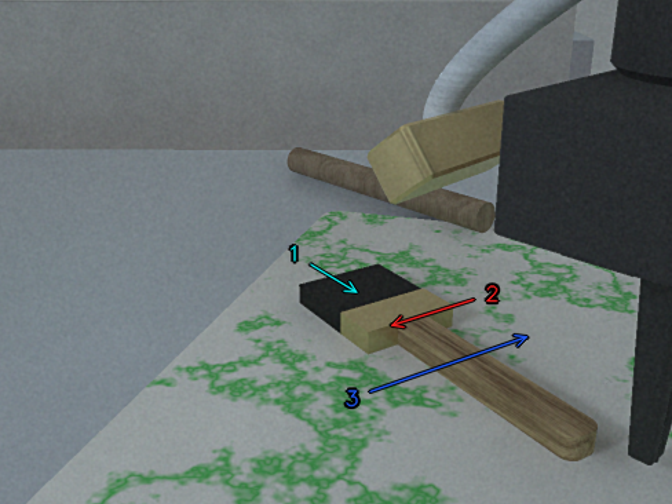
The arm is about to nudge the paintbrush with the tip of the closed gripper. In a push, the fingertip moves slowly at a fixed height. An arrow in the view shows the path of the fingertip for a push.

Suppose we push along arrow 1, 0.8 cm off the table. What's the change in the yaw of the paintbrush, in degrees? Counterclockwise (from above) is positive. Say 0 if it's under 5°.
0
